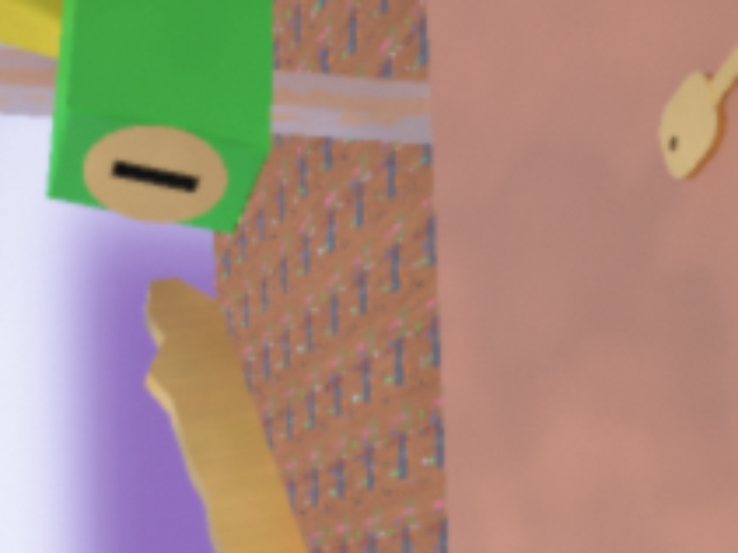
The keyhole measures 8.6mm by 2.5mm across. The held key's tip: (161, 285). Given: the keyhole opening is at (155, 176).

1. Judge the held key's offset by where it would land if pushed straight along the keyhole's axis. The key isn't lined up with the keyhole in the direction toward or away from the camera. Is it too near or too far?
Too near

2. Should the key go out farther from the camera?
Yes

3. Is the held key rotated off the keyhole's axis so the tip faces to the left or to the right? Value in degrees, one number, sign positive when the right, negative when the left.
-18

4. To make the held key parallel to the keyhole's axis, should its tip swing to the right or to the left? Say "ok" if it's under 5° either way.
Right

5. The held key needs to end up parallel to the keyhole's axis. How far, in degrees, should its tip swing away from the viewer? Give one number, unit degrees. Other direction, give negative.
0
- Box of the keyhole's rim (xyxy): [110, 159, 200, 193]
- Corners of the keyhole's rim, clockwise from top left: (114, 159), (200, 177), (194, 193), (110, 175)
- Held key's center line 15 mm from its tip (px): (211, 430)
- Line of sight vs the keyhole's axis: 50°
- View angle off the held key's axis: 56°
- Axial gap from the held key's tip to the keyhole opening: 18 mm
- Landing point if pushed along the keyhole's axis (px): (168, 126)
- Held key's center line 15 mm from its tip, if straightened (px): (155, 434)
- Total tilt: 18°
